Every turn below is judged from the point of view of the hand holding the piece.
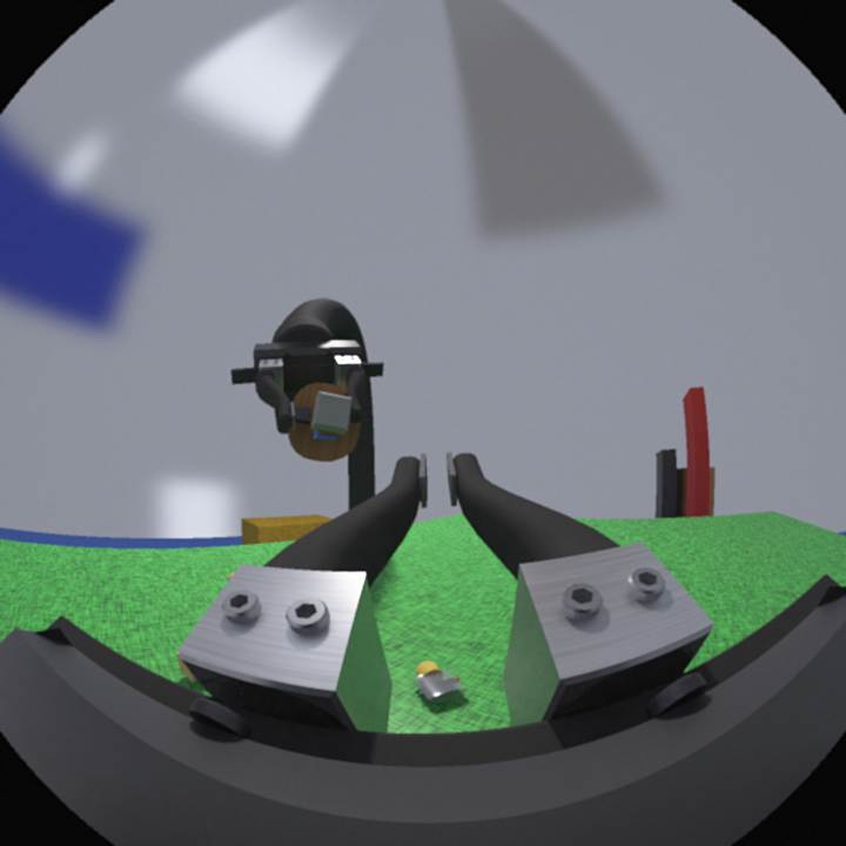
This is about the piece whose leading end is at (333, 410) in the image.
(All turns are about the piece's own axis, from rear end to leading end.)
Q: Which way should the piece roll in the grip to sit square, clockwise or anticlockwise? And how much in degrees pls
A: Clockwise, 15°

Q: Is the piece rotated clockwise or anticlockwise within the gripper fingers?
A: Anticlockwise
